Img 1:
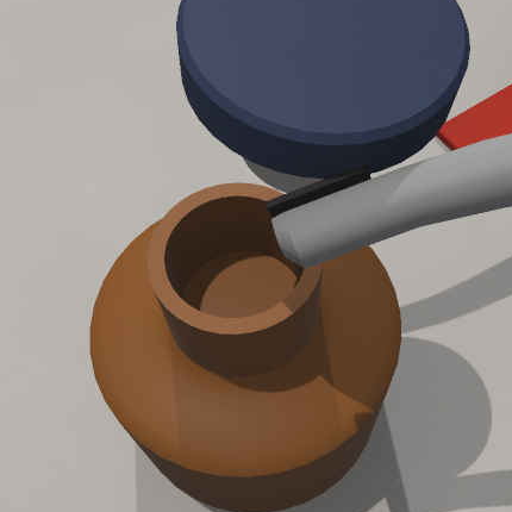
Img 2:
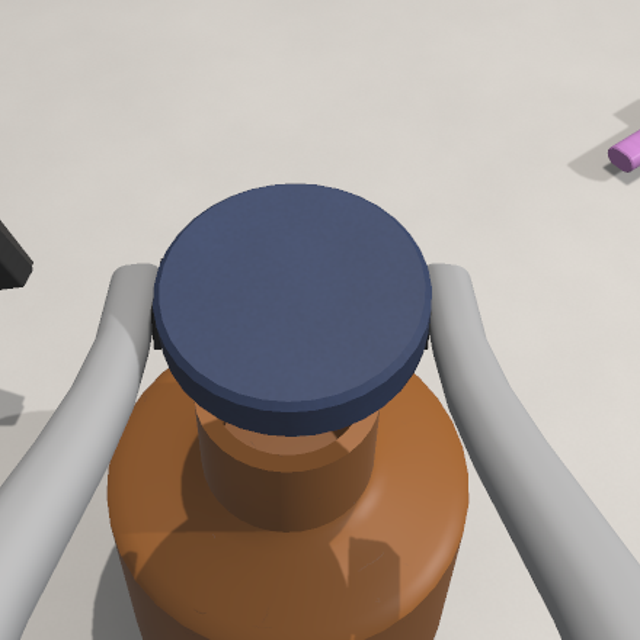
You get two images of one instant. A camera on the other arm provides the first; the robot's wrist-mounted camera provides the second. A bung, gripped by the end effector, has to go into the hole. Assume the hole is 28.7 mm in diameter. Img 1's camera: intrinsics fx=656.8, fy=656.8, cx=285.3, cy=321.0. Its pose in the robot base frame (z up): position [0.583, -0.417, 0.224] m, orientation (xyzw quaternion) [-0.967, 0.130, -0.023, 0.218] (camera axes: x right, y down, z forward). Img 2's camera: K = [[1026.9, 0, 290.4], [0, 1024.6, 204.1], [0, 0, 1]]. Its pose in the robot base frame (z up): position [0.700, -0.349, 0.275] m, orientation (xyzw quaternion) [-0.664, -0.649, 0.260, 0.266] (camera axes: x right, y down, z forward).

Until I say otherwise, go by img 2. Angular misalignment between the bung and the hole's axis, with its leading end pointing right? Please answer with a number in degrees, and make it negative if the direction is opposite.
+2
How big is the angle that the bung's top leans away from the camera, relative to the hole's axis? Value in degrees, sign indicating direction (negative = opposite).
-4
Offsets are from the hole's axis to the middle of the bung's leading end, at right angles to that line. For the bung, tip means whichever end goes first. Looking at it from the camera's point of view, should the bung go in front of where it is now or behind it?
behind
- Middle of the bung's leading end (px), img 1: [309, 137]
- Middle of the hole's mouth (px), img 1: [235, 254]
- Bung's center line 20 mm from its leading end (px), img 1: [322, 41]
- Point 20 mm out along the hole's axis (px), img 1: [225, 194]
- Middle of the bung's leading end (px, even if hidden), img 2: [296, 368]
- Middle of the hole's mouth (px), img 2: [287, 387]
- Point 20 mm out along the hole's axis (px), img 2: [287, 324]
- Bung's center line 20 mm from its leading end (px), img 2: [292, 297]
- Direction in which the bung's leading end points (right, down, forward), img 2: [0.03, 0.64, 0.77]
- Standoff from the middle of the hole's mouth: 28.5 mm
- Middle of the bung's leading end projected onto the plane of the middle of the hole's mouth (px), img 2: [295, 460]
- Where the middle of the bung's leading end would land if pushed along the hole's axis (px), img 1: [306, 232]
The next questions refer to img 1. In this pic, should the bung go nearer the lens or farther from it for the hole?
Nearer
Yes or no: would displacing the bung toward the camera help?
Yes
